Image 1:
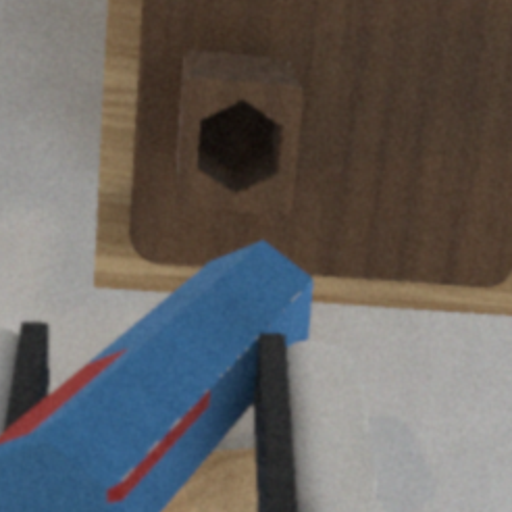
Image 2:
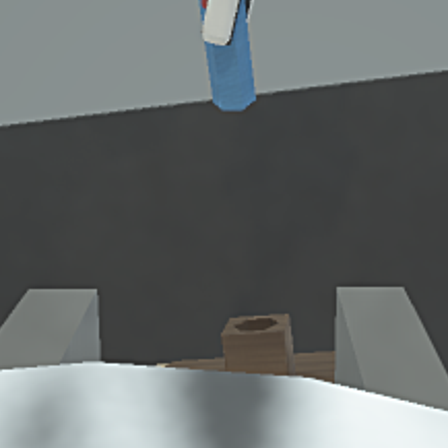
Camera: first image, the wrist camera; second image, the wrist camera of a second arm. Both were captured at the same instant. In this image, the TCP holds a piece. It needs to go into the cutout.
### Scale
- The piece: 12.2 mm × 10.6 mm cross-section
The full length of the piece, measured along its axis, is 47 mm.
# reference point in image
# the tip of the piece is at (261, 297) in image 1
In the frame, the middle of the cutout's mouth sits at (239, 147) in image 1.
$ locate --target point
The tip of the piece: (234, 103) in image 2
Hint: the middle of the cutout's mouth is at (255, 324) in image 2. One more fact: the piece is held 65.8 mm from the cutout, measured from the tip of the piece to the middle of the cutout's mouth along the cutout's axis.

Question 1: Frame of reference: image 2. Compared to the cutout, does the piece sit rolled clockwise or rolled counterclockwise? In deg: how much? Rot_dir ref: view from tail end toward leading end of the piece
Counterclockwise, 1.1°
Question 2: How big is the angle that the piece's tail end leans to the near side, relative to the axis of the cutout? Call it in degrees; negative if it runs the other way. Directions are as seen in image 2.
21.6
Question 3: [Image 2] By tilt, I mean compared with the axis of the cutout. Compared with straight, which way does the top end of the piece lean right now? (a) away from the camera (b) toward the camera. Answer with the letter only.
b
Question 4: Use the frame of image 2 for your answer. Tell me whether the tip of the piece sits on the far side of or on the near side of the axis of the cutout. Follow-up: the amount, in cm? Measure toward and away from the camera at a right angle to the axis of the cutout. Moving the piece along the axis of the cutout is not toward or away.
Near side, 0.1 cm
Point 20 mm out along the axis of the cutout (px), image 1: (245, 179)
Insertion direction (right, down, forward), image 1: [-0.08, -0.35, 0.93]
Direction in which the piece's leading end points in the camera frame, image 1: [0.29, -0.36, 0.89]
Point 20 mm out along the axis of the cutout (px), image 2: (248, 259)
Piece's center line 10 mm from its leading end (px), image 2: (230, 70)
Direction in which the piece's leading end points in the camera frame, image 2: [0.08, 0.82, 0.57]
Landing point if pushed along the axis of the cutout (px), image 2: (260, 324)
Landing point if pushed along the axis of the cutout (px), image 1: (235, 157)
